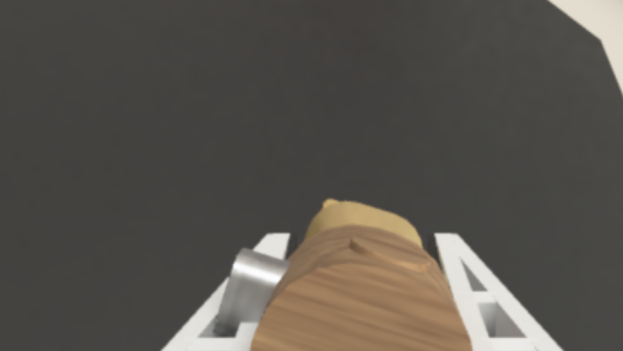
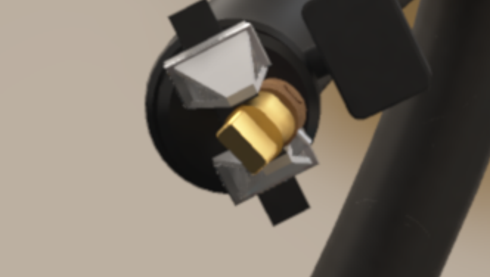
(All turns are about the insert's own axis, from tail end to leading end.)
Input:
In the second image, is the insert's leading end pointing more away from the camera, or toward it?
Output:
toward

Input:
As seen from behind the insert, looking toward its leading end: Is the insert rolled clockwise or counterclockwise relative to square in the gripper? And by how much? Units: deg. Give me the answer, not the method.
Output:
17° clockwise

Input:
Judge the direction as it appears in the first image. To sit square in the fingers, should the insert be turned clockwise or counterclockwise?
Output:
counterclockwise
